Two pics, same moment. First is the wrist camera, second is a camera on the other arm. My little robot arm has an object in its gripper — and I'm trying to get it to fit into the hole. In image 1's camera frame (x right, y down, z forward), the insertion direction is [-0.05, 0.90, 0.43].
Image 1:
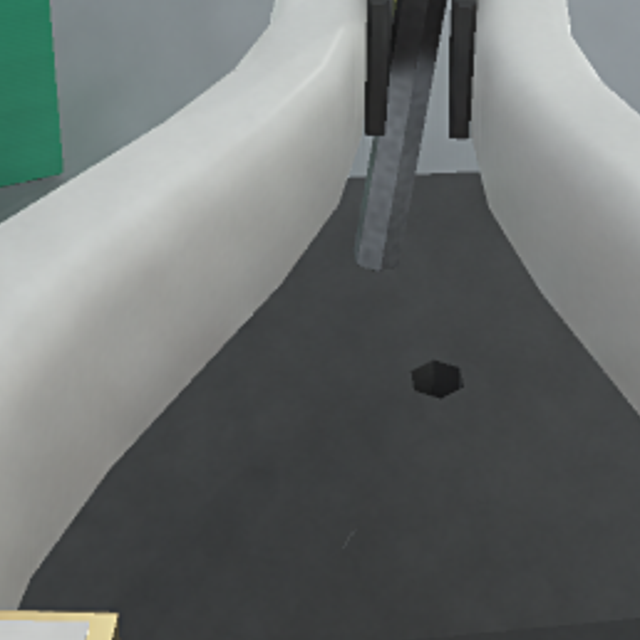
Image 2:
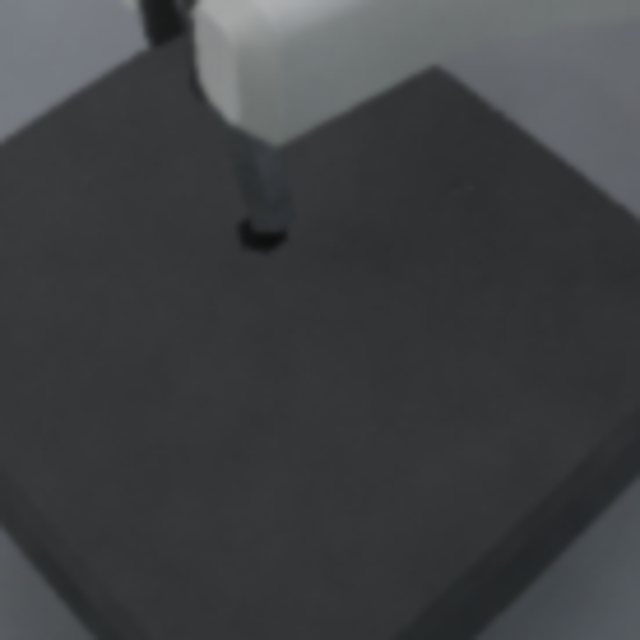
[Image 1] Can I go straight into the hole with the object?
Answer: Not yet. Tilt the object's tail end 7.3° left and 7.3° closer to the camera, pivoting on its tip. Roll it 3.1° clockwise, as seen from its tail end. Move the object 6.2 mm right and 2.7 mm closer to the camera. Then guide it straight in.
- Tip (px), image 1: (375, 260)
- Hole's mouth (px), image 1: (437, 379)
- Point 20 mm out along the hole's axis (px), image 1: (445, 205)
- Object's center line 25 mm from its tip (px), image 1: (419, 14)
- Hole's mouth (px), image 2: (262, 231)
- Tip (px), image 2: (272, 216)
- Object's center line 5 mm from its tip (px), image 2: (261, 179)
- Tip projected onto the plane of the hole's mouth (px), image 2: (274, 288)
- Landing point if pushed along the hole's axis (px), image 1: (373, 357)
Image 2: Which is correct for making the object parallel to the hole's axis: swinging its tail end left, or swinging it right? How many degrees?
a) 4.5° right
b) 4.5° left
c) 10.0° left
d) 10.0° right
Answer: d
